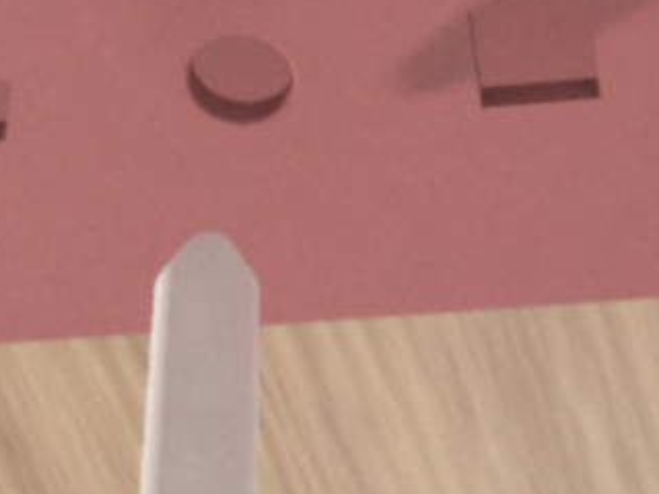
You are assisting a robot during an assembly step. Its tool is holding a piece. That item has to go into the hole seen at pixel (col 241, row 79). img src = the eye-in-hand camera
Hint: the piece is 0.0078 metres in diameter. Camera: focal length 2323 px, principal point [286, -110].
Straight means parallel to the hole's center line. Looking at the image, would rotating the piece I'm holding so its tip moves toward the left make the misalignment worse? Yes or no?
Yes
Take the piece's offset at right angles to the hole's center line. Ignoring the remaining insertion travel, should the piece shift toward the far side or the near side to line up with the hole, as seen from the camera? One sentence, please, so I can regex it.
It should shift toward the near side.
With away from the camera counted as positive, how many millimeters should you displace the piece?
-10 mm
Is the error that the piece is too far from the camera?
Yes
